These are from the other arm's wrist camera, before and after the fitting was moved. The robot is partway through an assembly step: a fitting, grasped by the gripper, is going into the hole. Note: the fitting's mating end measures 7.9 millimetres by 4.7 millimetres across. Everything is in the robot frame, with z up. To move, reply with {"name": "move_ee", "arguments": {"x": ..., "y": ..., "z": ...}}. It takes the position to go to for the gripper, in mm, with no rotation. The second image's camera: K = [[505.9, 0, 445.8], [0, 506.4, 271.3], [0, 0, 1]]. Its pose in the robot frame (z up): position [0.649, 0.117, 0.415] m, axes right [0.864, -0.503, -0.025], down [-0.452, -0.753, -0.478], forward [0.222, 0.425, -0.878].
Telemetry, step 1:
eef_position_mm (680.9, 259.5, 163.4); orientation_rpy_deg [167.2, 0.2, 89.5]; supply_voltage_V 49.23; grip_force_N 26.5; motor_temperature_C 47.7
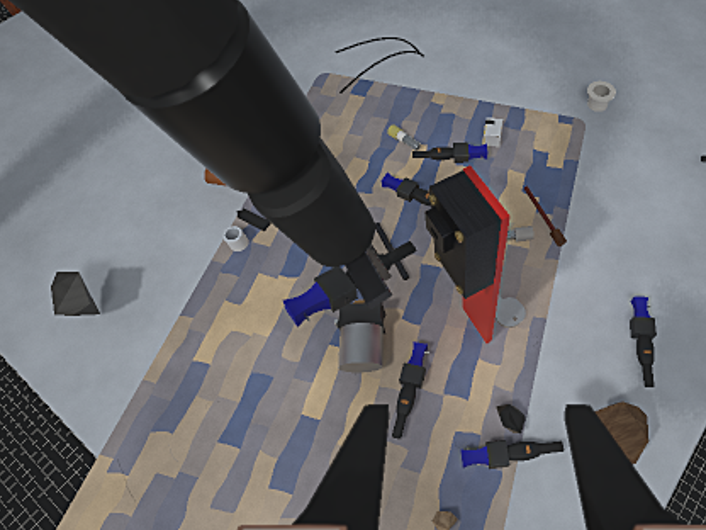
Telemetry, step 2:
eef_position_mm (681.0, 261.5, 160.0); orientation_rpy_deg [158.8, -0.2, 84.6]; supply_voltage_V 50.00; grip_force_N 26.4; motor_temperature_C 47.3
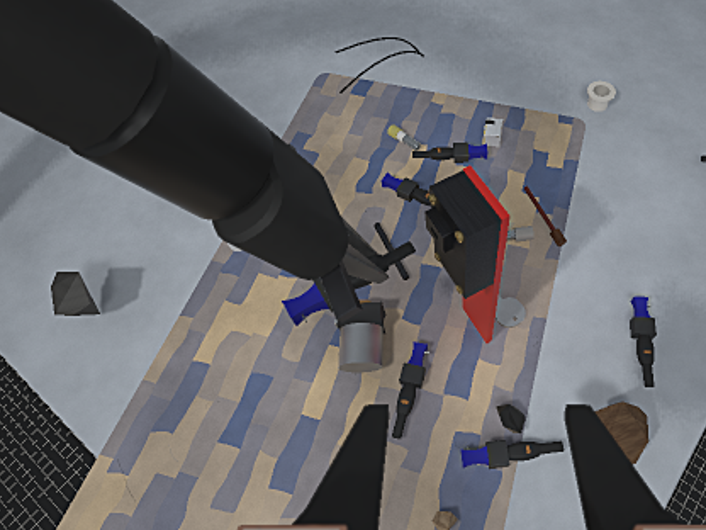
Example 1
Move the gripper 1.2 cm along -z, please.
{"name": "move_ee", "arguments": {"x": 681.0, "y": 261.5, "z": 148.0}}
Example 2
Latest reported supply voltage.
50.00 V
